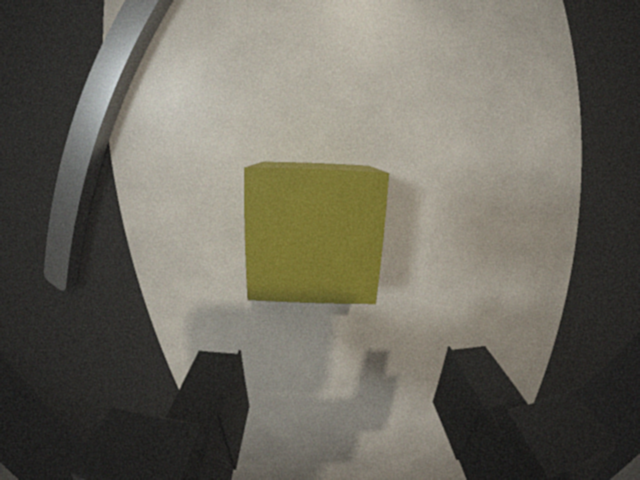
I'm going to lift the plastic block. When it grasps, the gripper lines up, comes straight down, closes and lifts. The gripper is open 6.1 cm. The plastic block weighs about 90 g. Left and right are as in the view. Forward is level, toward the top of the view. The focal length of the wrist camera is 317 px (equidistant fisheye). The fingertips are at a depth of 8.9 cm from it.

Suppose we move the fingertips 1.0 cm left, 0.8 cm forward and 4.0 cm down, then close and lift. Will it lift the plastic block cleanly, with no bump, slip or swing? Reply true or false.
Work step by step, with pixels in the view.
Open fingertips: (237, 298) and (386, 299)
Their height above the table: 3.4 cm
Way in: clear.
The fingers overlap it by 0.6 cm from their tips.
Width at the pads: 4.9 cm
Once gripped, the pads press on it head-on.
Weight: about 90 g
Center of mass: (314, 226), 2.2 cm horizontally from the middle of where it's gripped
The pads can hold that.
Answer: true

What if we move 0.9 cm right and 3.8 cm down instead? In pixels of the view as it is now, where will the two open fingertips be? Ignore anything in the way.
(285, 318) and (430, 316)

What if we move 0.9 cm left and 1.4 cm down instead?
(228, 352) and (403, 353)

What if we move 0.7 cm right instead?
(268, 381) and (459, 373)

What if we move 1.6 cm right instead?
(297, 381) and (481, 369)

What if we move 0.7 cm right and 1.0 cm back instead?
(270, 402) and (452, 394)

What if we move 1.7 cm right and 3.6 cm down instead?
(304, 321) and (449, 317)

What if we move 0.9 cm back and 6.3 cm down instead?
(271, 307) and (394, 307)

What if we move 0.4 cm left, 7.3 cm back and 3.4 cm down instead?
(268, 436) and (384, 435)
